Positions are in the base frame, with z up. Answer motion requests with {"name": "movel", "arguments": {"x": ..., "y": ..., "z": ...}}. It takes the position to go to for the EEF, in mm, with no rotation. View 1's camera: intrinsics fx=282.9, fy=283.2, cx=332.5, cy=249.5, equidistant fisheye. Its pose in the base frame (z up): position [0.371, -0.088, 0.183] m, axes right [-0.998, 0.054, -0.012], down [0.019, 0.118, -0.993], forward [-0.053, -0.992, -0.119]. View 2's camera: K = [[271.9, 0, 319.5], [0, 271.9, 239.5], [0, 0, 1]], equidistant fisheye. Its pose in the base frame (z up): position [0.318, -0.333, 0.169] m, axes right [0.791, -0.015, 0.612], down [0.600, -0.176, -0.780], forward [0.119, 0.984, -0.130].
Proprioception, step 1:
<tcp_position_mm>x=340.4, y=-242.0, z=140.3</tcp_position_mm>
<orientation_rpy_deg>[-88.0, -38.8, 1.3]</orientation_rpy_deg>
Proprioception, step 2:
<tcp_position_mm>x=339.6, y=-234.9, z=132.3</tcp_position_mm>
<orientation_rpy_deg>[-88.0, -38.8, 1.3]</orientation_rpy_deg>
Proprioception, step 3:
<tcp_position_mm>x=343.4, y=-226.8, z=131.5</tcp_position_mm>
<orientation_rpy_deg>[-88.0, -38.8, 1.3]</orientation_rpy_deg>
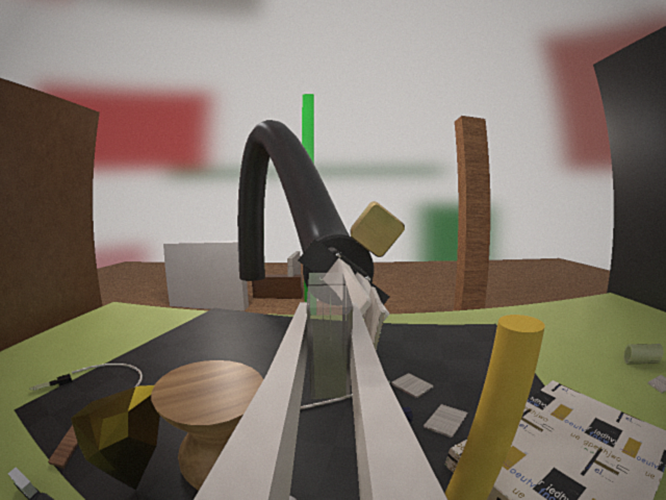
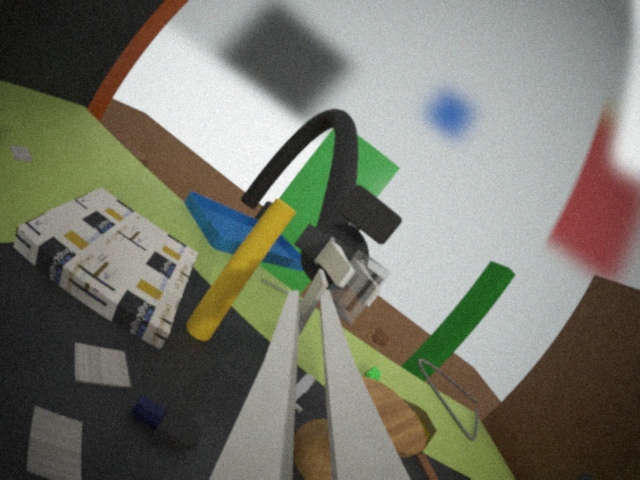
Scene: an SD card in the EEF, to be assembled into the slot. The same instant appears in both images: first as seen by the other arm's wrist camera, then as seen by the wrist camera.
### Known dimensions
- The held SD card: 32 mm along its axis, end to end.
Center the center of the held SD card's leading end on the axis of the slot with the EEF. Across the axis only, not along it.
{"name": "movel", "arguments": {"x": 366.7, "y": -225.3, "z": 145.6}}
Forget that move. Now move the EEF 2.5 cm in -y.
{"name": "movel", "arguments": {"x": 343.4, "y": -251.8, "z": 131.5}}
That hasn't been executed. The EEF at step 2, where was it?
x=339.6, y=-234.9, z=132.3
